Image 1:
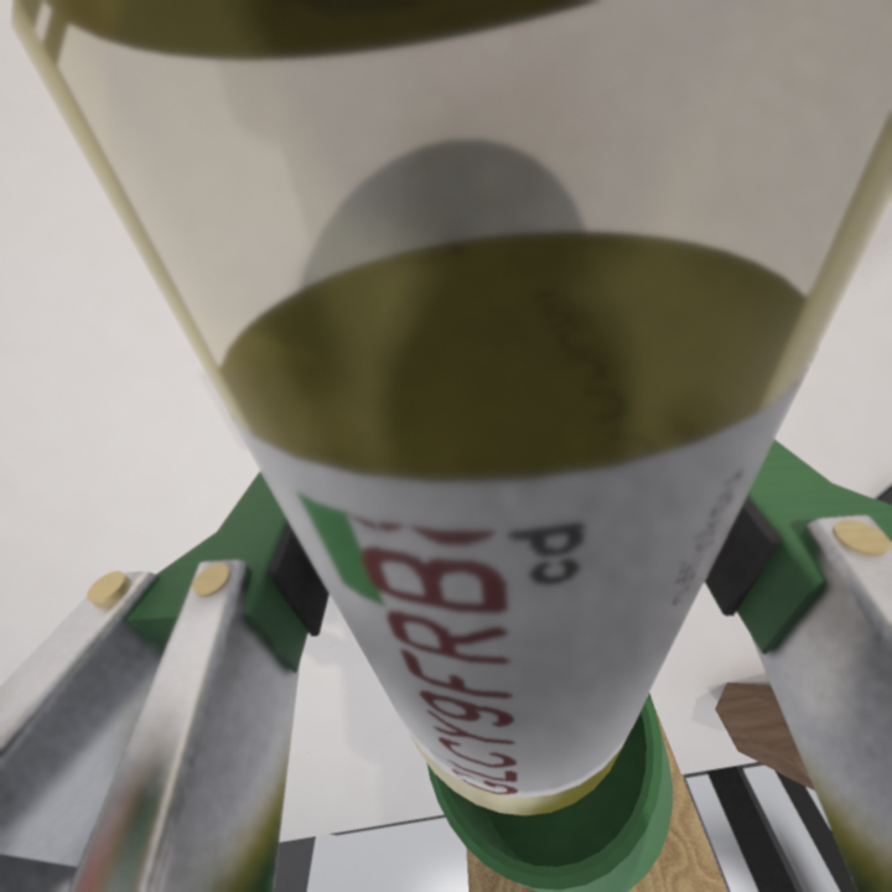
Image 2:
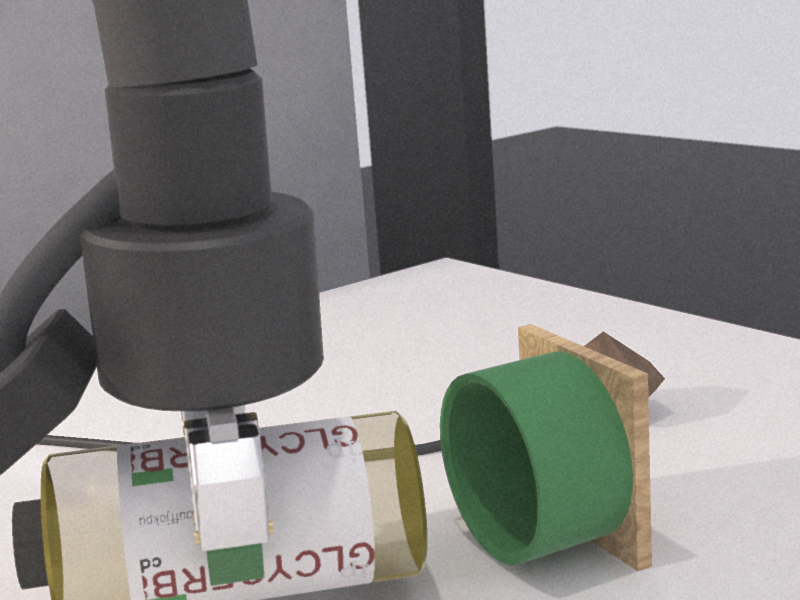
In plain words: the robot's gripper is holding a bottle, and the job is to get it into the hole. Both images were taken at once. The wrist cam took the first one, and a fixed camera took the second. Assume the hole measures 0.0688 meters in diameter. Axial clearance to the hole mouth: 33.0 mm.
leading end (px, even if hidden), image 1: [507, 665]
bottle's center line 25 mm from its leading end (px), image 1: [504, 623]
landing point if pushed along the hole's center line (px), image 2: [483, 470]
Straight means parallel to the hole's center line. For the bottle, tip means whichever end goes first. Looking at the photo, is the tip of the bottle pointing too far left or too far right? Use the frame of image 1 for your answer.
It's pointing too far left.
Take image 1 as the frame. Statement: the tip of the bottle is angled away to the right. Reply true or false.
false
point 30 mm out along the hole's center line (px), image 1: [501, 677]
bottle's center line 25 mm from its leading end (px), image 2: [346, 500]
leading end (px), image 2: [409, 491]
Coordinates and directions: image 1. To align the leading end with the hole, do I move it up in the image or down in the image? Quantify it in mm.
2 mm down
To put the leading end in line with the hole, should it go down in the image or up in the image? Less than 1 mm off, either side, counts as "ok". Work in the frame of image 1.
down
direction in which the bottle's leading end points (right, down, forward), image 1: [0.14, 0.78, 0.61]
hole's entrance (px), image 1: [529, 713]
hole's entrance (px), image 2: [487, 469]
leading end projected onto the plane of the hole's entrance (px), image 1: [537, 706]
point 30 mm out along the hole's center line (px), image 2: [420, 488]
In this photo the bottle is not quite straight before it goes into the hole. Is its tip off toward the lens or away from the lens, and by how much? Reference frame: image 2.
Toward the lens, 13.2°
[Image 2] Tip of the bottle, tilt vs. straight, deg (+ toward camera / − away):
13.2°
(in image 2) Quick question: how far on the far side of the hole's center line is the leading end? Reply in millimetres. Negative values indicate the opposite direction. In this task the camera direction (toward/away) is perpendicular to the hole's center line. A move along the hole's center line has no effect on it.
+3
